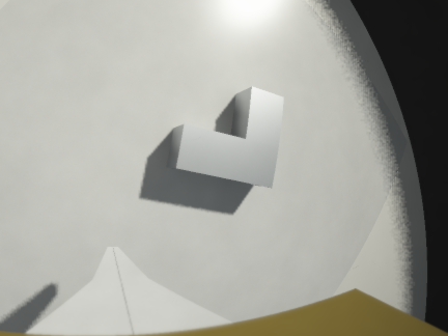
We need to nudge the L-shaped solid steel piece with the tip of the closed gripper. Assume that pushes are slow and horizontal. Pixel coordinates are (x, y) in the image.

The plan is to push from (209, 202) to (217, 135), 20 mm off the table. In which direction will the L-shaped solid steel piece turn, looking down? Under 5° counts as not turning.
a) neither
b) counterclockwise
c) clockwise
c
